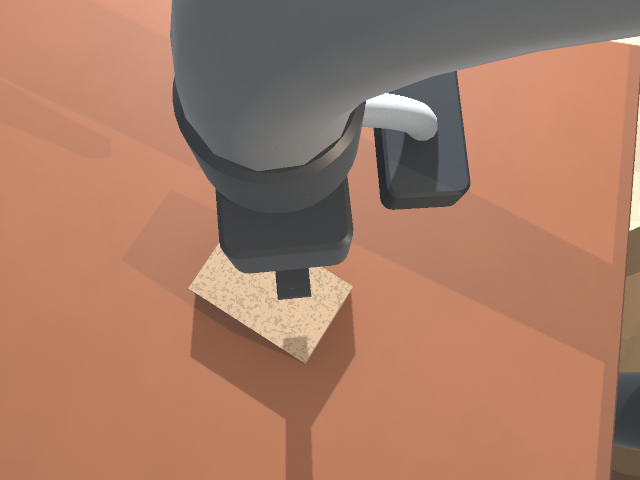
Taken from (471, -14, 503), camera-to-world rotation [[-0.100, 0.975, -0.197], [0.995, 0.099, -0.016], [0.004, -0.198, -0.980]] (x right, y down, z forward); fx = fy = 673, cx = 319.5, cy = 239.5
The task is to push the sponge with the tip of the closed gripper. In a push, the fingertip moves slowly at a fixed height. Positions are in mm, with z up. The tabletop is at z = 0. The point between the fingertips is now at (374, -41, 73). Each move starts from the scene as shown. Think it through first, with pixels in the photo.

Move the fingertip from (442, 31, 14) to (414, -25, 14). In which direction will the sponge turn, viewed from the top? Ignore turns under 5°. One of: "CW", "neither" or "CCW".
Center of mass: (271, 289)
Path: (383, 340) to (309, 294)
Looking along the push, its line passes 12 mm right of the center of mass.
Pushing on the right turns it counterclockwise.
Answer: CCW

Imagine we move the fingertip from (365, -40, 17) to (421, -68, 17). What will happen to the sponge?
Center of mass: (271, 289)
Path: (295, 226) to (249, 297)
Looking along the push, its line passes 11 mm right of the center of mass.
Pushing on the right turns it counterclockwise.
Answer: It slides, and turns counterclockwise by about 35° (seen from above).

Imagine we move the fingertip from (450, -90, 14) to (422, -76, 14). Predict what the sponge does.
Center of mass: (271, 289)
Path: (214, 334) to (238, 297)
Looking along the push, its line passes 18 mm left of the center of mass.
Pushing on the left turns it clockwise.
Answer: It slides, and turns clockwise by about 15° (seen from above).

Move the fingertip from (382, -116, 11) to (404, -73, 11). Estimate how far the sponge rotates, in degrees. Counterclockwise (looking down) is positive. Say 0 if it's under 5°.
Center of mass: (271, 289)
Path: (191, 239) to (246, 274)
The line of the push goes through the center of mass.
That leaves almost no lever to turn it.
Answer: 0

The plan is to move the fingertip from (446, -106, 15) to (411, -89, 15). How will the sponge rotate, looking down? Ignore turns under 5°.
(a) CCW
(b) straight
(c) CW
Center of mass: (271, 289)
Path: (192, 326) to (222, 281)
Looking along the push, its line passes 33 mm left of the center of mass.
Pushing on the left turns it clockwise.
Answer: c
